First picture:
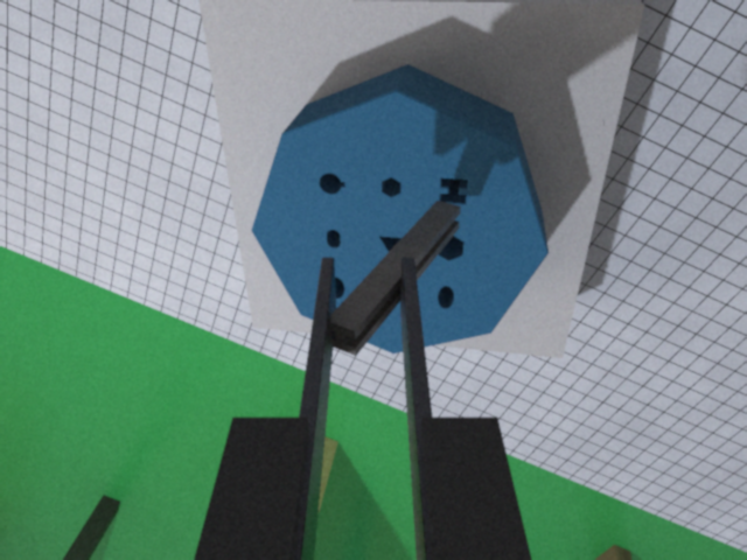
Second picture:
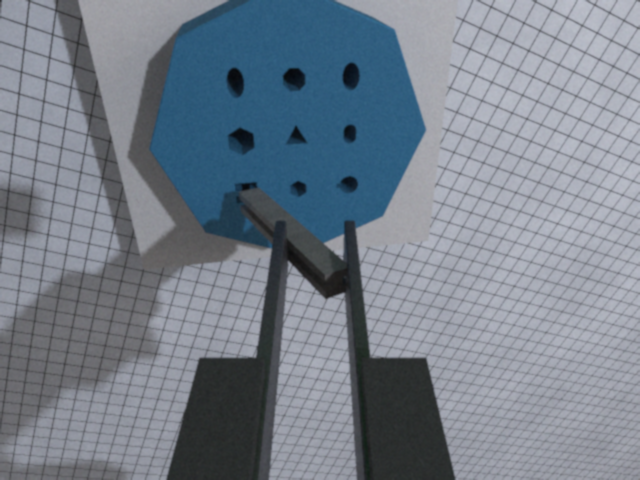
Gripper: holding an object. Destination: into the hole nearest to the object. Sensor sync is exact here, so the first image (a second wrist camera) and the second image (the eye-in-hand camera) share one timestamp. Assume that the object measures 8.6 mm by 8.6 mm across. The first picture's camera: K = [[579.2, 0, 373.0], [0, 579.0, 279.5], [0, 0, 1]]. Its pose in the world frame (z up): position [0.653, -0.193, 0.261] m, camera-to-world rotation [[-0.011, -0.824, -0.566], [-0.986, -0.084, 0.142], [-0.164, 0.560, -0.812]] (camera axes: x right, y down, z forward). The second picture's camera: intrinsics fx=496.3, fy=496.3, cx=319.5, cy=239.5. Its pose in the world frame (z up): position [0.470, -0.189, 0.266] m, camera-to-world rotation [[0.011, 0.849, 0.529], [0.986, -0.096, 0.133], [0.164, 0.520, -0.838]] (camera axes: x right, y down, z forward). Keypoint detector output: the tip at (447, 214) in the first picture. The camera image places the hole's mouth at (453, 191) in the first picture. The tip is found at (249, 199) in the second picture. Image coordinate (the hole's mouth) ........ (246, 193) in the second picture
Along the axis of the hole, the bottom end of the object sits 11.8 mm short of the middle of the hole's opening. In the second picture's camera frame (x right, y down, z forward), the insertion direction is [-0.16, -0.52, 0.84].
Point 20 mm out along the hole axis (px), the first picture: (450, 218)
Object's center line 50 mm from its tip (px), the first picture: (376, 297)
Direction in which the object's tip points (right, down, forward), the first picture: [0.48, -0.54, 0.69]
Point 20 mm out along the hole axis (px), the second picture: (248, 216)
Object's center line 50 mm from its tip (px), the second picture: (308, 255)
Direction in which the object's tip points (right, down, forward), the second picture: [-0.48, -0.42, 0.77]
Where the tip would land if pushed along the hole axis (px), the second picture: (248, 186)
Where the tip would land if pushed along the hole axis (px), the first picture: (449, 198)
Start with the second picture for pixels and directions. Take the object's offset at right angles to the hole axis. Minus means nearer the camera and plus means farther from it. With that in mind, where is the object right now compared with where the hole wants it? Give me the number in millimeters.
-3 mm
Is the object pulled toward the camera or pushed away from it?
pulled
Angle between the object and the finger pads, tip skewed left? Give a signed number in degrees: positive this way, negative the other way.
29
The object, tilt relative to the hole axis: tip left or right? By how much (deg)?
Left, 20 degrees
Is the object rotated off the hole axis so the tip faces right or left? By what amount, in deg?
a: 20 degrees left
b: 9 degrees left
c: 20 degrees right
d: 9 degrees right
a
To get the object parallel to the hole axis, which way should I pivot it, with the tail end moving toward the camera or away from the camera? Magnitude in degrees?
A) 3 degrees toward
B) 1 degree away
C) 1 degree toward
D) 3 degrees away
D
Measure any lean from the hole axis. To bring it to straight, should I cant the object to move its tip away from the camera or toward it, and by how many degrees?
Tip toward the camera, 3°
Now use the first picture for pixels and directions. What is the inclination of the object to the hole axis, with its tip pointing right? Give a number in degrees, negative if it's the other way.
19
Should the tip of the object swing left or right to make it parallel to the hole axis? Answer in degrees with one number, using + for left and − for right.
19
